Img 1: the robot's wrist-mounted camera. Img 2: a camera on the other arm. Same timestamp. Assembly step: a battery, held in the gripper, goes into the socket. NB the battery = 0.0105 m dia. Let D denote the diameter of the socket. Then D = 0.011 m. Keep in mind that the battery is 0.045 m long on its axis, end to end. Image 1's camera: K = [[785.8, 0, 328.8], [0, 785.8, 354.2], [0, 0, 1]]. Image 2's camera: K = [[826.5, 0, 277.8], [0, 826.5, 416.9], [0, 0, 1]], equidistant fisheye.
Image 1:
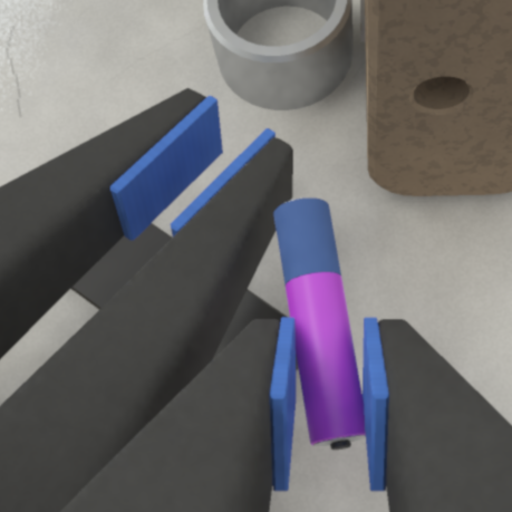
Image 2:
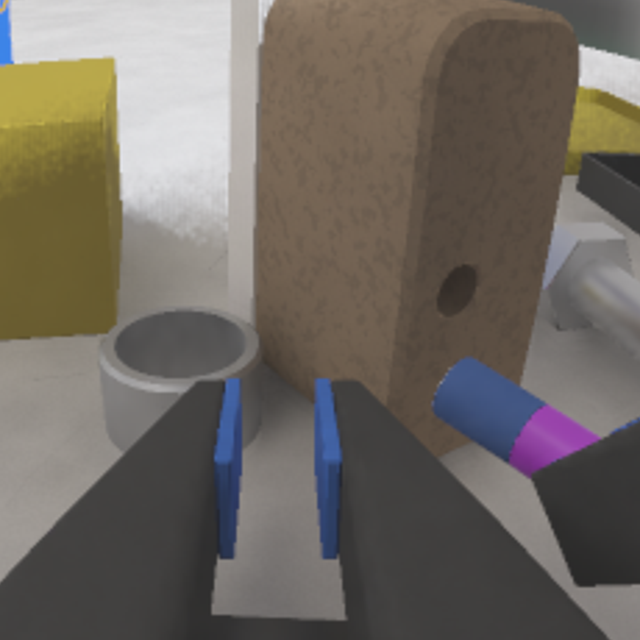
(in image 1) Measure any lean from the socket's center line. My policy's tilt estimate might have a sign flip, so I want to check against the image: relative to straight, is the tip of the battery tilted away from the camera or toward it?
The tip is tilted toward the camera.
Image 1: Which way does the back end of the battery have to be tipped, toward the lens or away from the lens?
Toward the lens
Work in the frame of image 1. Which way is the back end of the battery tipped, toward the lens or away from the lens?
Away from the lens
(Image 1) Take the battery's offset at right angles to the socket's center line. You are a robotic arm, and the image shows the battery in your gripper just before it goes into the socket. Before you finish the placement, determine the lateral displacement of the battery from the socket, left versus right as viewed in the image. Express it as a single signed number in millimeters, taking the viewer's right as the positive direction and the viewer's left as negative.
-27.2 mm
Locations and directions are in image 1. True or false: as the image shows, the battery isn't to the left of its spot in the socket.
False
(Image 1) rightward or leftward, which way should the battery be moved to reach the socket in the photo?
rightward
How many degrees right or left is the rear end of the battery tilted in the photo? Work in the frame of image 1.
9° right.
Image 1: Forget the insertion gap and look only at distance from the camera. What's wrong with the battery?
Too close to the camera.
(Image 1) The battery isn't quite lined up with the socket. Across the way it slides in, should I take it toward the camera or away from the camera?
away
